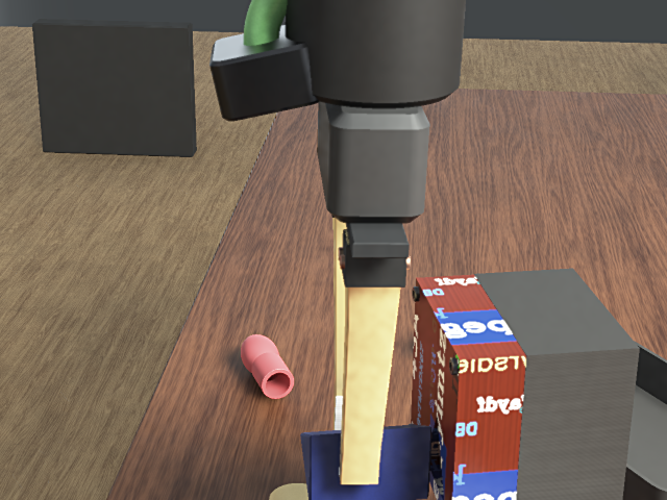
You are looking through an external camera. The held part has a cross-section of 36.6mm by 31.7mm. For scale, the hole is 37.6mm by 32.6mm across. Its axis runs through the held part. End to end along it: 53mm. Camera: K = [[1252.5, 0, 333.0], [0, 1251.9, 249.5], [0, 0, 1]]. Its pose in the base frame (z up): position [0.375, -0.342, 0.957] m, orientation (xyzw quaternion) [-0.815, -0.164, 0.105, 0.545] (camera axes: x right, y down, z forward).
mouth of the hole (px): x=435, y=458
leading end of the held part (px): x=425, y=449
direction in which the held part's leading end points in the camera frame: [0.99, -0.05, 0.15]
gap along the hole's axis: 4.0 mm
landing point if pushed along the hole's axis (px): x=434, y=448
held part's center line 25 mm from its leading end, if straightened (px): x=369, y=453
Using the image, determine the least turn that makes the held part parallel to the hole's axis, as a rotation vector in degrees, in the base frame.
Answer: [0, 0, 0]
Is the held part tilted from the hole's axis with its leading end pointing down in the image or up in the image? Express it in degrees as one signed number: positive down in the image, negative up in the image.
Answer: 0
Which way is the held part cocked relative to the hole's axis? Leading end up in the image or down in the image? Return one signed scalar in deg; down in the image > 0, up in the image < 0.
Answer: 0
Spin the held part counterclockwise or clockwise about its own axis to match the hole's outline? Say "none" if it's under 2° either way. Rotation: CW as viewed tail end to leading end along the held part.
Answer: counterclockwise
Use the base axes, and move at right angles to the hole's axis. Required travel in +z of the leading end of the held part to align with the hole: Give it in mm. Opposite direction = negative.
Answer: -3.5
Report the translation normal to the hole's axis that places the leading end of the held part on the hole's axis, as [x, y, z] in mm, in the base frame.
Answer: [1.1, -1.8, -3.5]
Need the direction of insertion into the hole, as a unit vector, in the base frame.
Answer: [0.85, 0.52, 0.00]
